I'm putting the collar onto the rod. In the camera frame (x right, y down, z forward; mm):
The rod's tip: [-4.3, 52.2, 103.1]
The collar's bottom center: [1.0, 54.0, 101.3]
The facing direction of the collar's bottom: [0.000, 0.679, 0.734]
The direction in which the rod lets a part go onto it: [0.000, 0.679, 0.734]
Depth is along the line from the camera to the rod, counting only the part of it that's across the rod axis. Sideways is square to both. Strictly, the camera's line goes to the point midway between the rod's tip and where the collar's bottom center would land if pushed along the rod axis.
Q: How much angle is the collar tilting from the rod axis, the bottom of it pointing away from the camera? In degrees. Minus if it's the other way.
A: 0
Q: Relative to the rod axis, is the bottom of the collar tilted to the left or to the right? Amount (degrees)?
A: 0°
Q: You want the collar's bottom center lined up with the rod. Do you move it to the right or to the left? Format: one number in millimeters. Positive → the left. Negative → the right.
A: 5.2
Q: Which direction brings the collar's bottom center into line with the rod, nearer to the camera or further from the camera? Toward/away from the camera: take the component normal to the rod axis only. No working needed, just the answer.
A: further
